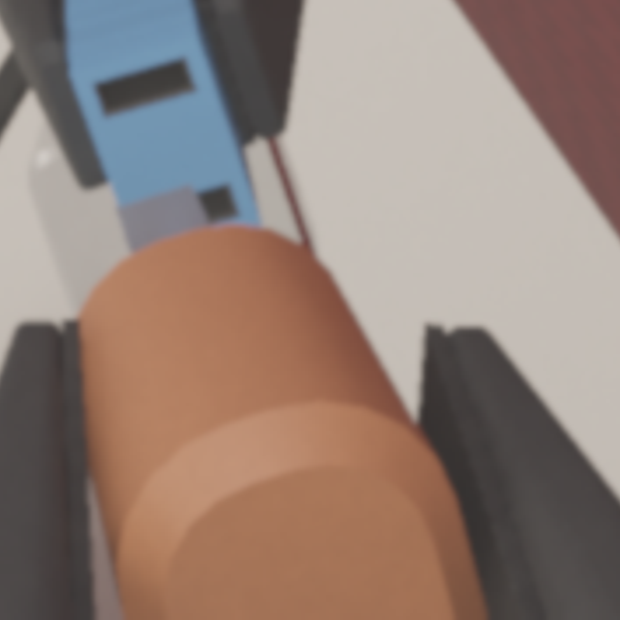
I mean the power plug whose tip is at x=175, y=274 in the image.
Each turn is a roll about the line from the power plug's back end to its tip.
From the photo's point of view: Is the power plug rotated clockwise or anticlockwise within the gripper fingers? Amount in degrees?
16° anticlockwise
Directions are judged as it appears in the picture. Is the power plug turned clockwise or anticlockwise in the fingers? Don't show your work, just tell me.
Anticlockwise
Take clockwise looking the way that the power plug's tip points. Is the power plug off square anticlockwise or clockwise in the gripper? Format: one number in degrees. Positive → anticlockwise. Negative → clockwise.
16
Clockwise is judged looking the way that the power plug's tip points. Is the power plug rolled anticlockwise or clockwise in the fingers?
Anticlockwise
